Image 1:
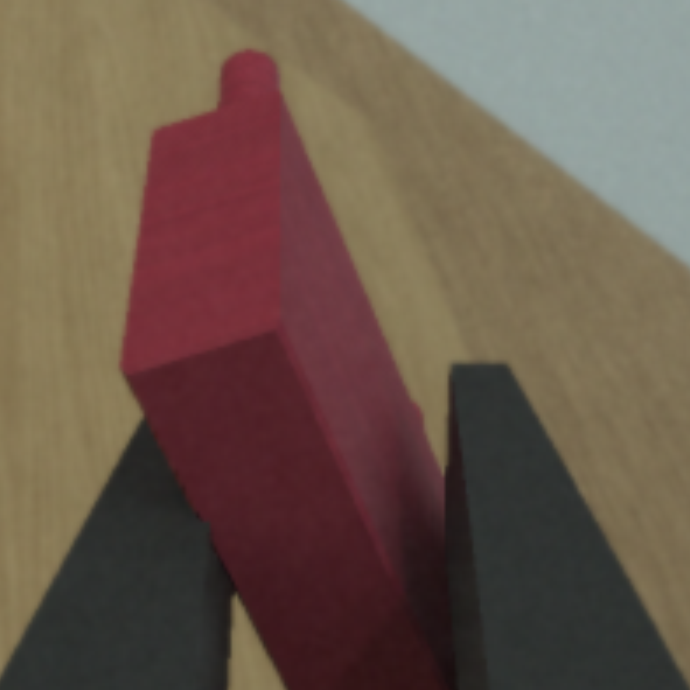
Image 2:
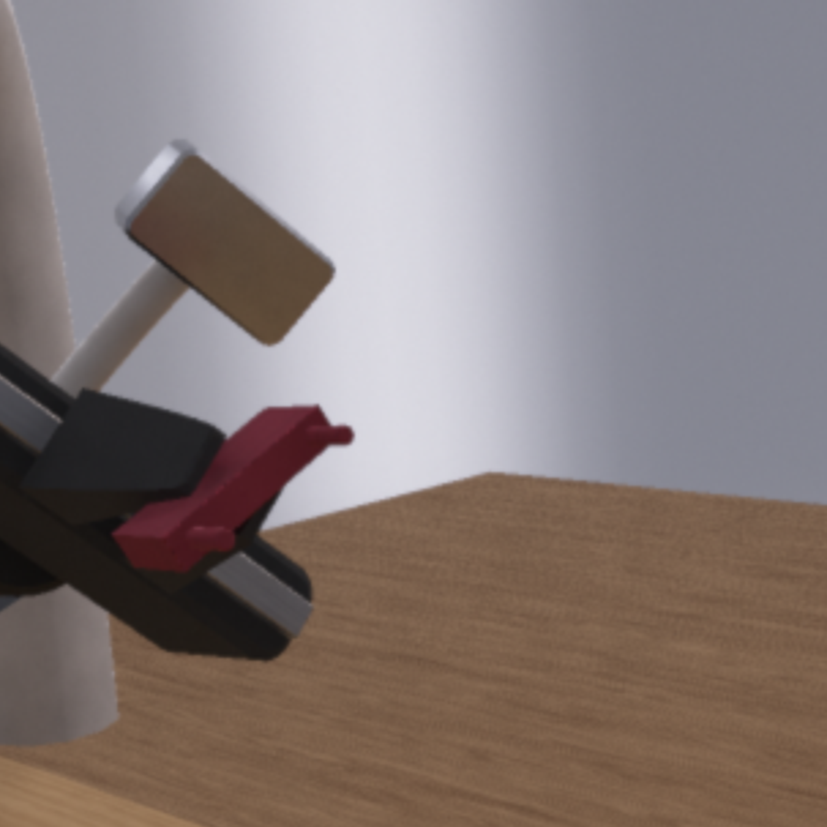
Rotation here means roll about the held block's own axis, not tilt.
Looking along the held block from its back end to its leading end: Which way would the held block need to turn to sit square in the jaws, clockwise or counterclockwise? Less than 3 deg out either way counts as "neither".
Clockwise
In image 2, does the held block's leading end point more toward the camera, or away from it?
Toward
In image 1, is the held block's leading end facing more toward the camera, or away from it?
Away
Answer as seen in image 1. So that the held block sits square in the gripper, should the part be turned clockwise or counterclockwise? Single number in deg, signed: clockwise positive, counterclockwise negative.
19
